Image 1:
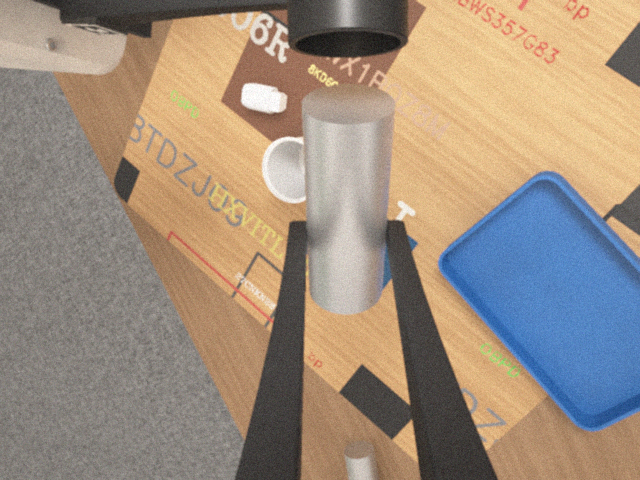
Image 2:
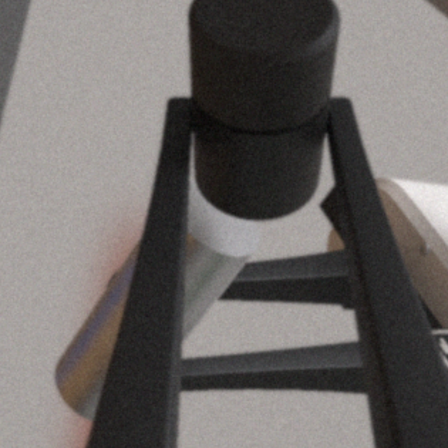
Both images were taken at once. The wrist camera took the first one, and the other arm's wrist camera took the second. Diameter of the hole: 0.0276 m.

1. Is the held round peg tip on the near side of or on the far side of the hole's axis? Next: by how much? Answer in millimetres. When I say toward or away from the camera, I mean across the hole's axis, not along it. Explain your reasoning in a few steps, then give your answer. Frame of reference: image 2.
Image 2: tip at [215, 217], hole at [256, 172]
Image 1: tip at [348, 102], hole at [347, 45]
Let g be the gap along the axis, d the offset away from image 2's camera, and s the offset to the right in image 2
s ≈ -10.2 mm
In image 2 it looks 12.1 mm out along the axis: 0.66 g - 0.75 d - 0.03 s = 12.1
In image 1 it looks 15.4 mm out along the axis: 0.97 g - 0.09 d - 0.21 s = 15.4
Solving: g = 13.3 mm, d = -4.0 mm
=> Near side, 4.0 mm

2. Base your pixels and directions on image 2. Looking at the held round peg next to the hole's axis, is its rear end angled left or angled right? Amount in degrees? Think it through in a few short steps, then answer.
Tip at [215, 217]
50 mm back along its center line: [128, 338]
If it were straight, that would be at [216, 320]
The difference has a component of 83.9 px left
At about 3.4 px/mm, that's 83.9 / 3.4 = 24.7 mm
Its rear end leans asin(24.7 / 50) = 30° that way, so its tip points right
=> Left, 30°

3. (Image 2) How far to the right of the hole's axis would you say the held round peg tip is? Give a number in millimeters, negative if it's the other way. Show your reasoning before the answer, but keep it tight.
Tip at [215, 217], hole at [256, 172]
Gap along the axis ≈ 13.2 mm
Pushed straight in, it lands at [215, 184]
Its miss has a component of 41.5 px left
Scale that way ≈ 4.05 px/mm
Offset = 41.5 / 4.05 = 10.2 mm
=> -10.2

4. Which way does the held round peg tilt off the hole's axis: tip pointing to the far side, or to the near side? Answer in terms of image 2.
Far side
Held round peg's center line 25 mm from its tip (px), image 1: [347, 178]
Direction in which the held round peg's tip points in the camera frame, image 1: [-0.02, -0.78, -0.62]
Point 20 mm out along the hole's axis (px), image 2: [254, 221]
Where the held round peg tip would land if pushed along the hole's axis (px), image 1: [348, 54]

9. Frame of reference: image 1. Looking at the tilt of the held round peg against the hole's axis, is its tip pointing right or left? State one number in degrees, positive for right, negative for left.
1
